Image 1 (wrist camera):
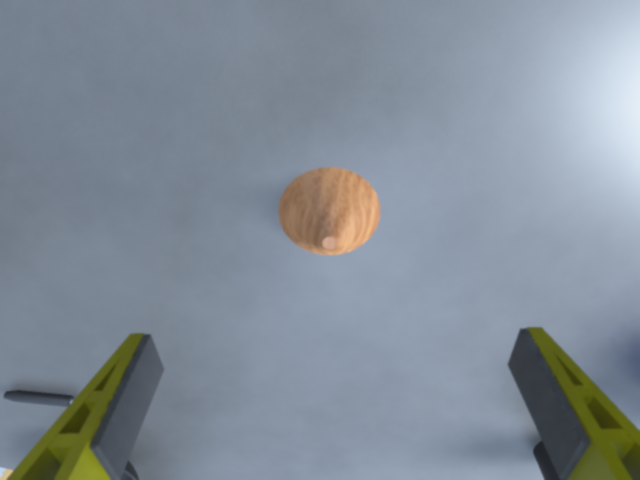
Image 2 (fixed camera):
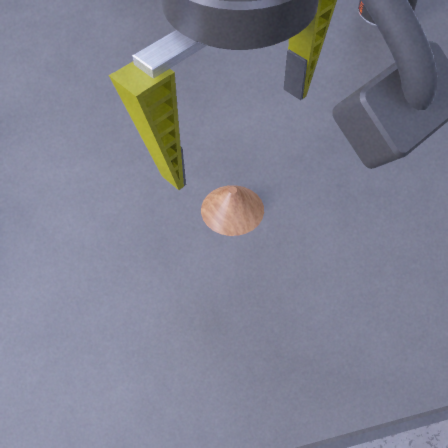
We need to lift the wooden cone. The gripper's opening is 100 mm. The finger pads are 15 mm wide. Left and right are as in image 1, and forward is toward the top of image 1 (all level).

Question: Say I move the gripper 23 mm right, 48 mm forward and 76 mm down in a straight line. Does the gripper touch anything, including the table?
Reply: No
